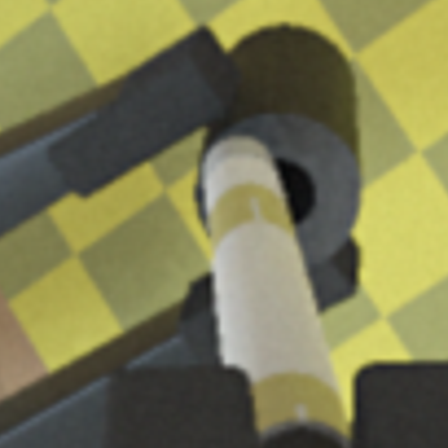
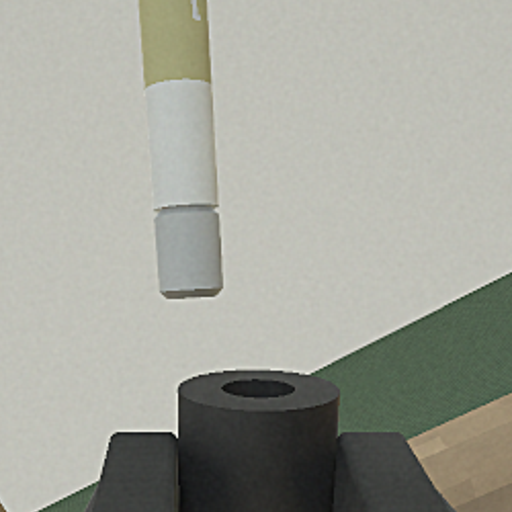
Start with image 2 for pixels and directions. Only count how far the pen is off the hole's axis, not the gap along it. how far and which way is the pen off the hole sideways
9 mm left

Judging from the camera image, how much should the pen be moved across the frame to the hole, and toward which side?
9 mm toward the right

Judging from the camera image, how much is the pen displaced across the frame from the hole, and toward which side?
9 mm toward the left

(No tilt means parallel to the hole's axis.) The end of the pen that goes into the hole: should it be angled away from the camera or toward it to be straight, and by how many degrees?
Away from the camera, 8°

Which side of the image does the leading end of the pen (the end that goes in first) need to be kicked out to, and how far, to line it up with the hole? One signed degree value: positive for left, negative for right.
4°
